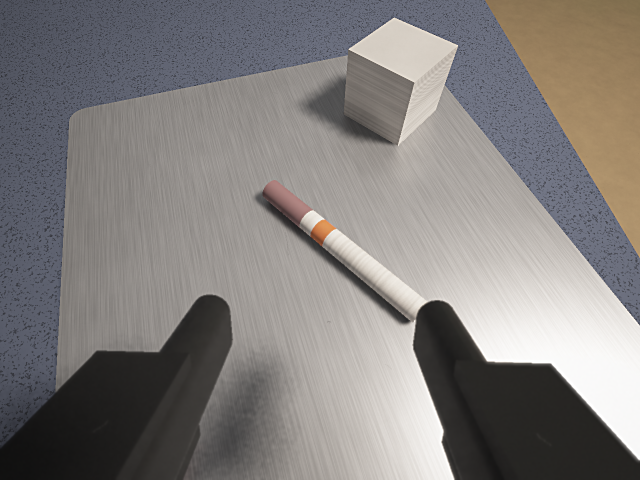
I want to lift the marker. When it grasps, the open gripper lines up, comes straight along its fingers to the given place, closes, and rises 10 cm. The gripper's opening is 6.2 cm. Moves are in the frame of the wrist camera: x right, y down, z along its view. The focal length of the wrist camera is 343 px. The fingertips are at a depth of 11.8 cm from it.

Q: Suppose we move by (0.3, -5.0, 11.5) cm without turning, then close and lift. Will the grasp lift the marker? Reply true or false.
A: false

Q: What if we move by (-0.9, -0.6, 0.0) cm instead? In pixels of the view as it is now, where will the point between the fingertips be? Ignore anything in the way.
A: (295, 306)

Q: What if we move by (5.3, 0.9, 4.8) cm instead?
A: (432, 320)

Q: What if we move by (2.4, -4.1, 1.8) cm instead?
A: (382, 211)

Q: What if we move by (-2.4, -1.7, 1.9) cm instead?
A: (263, 270)
